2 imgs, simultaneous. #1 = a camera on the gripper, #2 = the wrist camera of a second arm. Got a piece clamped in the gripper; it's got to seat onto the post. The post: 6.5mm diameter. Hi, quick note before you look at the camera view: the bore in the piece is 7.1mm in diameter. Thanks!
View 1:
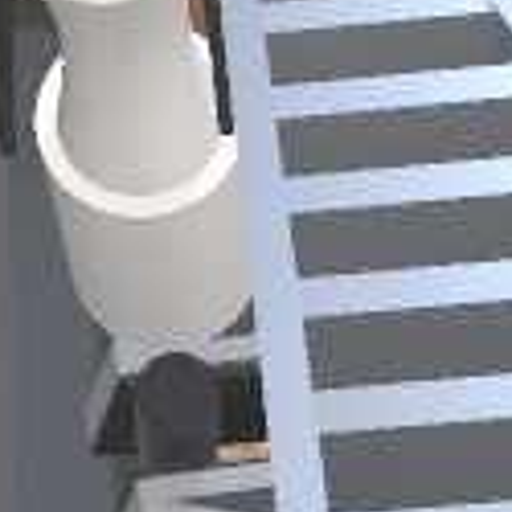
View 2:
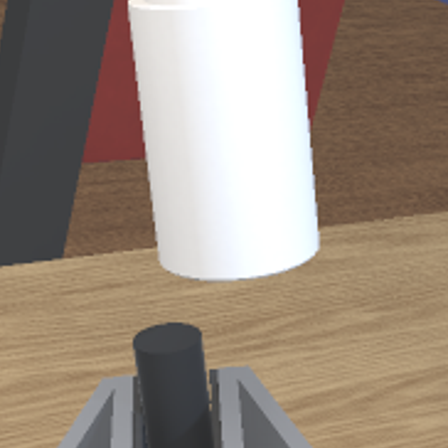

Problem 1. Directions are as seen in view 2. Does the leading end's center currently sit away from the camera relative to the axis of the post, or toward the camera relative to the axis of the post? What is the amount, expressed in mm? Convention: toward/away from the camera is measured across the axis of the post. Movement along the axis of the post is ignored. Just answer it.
Toward, 0.8 mm

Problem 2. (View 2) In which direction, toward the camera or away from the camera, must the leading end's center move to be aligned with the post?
Away

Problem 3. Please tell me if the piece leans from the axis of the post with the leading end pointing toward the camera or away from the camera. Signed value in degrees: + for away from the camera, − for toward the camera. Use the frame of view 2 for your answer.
-3

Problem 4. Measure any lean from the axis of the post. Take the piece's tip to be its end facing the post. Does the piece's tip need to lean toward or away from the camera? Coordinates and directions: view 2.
It needs to lean away from the camera.
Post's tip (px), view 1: (177, 394)
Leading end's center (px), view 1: (165, 256)
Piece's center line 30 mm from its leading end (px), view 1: (133, 76)
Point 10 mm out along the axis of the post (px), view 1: (175, 344)
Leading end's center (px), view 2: (239, 253)
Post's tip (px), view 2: (167, 337)
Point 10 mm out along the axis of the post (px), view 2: (153, 239)
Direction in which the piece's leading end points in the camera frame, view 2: [0.13, 0.95, 0.30]
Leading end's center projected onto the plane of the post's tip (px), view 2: (247, 331)
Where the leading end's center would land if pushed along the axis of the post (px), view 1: (166, 297)
